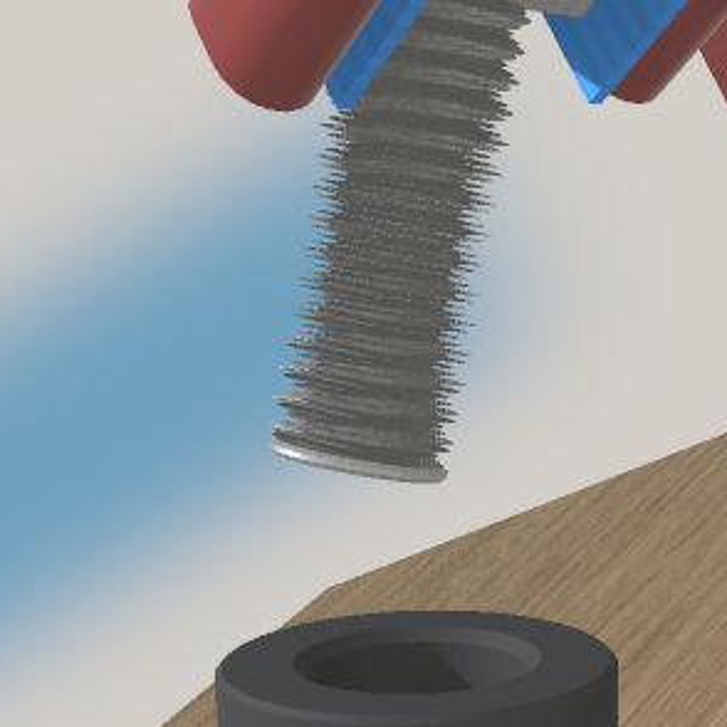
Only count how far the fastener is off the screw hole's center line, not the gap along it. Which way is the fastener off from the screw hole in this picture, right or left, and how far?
Left, 3.3 mm

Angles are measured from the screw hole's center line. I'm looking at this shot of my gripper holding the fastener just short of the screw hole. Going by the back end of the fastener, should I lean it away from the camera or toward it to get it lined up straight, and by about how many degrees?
Toward the camera, 4.5°

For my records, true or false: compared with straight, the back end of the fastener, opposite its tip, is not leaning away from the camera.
False

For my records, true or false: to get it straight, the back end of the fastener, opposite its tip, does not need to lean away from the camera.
True

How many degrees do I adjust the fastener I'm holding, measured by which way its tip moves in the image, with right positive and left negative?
11.8°

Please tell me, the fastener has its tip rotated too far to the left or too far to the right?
Too far to the left.

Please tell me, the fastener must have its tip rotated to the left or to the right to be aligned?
To the right.

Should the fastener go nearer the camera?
Yes

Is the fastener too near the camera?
No
